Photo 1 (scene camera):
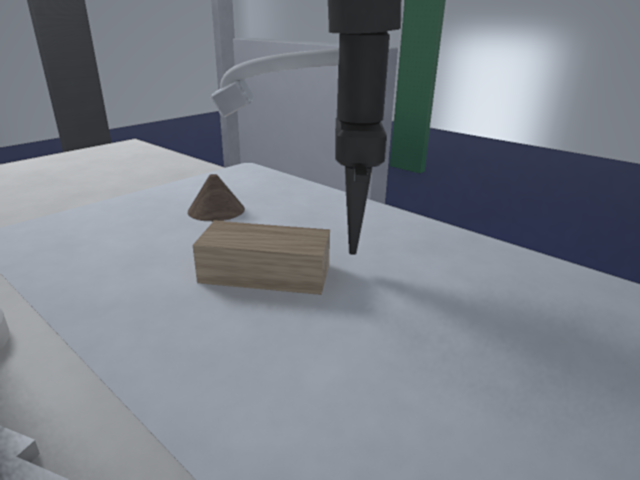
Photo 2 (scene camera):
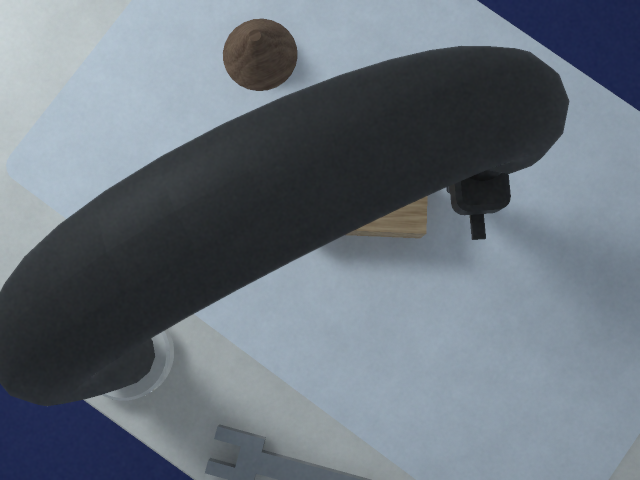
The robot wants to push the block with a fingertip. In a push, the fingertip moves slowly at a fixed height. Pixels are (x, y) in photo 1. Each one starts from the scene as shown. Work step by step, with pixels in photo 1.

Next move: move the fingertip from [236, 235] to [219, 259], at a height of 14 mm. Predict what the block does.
Center of mass: [264, 255]
Looking along the push, its line passes 49 mm right of the center of mass.
Pushing on the right turns it counterclockwise.
Answer: It slides, and turns counterclockwise by about 30° (seen from above).

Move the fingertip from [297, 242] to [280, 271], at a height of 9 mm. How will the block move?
Center of mass: [264, 255]
Looking along the push, its line passes 19 mm left of the center of mass.
Pushing on the left turns it clockwise.
Answer: It slides, and turns clockwise by about 35° (seen from above).

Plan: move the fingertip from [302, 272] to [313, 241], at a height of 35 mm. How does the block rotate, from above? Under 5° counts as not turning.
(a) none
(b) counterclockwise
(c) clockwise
Center of mass: [264, 255]
Looking along the push, its line passes 48 mm right of the center of mass.
Pushing on the right turns it counterclockwise.
Answer: b

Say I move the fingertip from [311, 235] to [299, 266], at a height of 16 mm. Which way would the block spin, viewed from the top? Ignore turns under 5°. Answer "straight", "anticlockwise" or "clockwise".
Center of mass: [264, 255]
Looking along the push, its line passes 38 mm left of the center of mass.
Pushing on the left turns it clockwise.
Answer: clockwise

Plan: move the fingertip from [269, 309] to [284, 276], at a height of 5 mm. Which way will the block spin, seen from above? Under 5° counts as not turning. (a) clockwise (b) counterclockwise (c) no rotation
Center of mass: [264, 255]
Looking along the push, its line passes 22 mm right of the center of mass.
Pushing on the right turns it counterclockwise.
Answer: b

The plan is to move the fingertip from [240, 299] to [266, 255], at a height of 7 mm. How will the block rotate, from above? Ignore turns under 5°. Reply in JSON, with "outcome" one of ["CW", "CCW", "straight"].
Center of mass: [264, 255]
Looking along the push, its line passes 6 mm left of the center of mass.
Pushing on the left turns it clockwise.
Answer: {"outcome": "CW"}
